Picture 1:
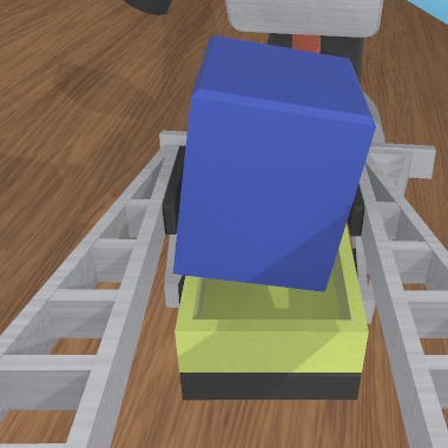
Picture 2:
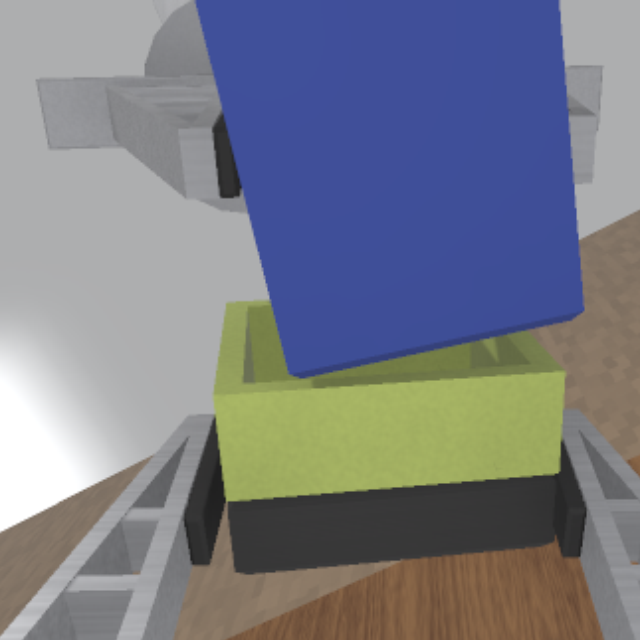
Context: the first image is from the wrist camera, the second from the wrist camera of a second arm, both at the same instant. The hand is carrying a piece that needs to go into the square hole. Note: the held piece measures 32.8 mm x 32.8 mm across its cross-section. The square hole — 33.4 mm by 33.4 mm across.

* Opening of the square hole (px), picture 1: (271, 265)
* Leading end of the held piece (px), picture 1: (251, 238)
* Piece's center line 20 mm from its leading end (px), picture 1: (265, 168)
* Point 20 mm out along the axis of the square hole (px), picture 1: (273, 195)
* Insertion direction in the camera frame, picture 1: [-0.03, 0.85, 0.52]
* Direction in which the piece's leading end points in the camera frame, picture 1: [-0.18, 0.84, 0.50]
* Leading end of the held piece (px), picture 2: (416, 311)
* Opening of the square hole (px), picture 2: (373, 332)
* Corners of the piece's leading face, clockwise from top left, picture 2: (293, 304), (504, 260), (571, 320), (301, 378)
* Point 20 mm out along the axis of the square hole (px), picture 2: (367, 172)
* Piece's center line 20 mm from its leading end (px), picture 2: (387, 144)
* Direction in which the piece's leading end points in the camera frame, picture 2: [0.17, 0.87, 0.46]
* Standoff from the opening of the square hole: 0.0038 m
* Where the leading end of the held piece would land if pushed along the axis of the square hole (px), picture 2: (416, 341)
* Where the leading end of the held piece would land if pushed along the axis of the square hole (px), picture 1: (251, 250)
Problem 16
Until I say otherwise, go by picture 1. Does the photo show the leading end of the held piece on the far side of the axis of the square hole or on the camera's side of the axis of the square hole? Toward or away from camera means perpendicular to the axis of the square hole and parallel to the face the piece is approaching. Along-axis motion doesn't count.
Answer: Far side
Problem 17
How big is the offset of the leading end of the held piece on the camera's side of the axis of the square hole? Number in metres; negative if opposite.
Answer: -0.0052
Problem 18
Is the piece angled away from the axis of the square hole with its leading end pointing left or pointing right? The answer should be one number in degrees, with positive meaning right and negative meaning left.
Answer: -9
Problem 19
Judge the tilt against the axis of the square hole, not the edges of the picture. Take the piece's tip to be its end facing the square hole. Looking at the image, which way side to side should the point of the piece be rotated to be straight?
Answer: Right
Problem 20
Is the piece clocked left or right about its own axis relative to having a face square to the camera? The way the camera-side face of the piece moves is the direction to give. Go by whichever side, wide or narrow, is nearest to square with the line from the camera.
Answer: Right
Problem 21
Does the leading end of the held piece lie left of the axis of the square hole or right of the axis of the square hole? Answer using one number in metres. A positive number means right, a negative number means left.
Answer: -0.0049
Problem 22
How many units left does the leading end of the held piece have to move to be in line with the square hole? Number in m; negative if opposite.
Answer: -0.0049
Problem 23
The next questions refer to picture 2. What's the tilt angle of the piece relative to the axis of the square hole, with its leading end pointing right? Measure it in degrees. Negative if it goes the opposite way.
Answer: +9
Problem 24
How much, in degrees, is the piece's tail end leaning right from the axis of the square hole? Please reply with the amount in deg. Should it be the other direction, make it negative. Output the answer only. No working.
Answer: -9
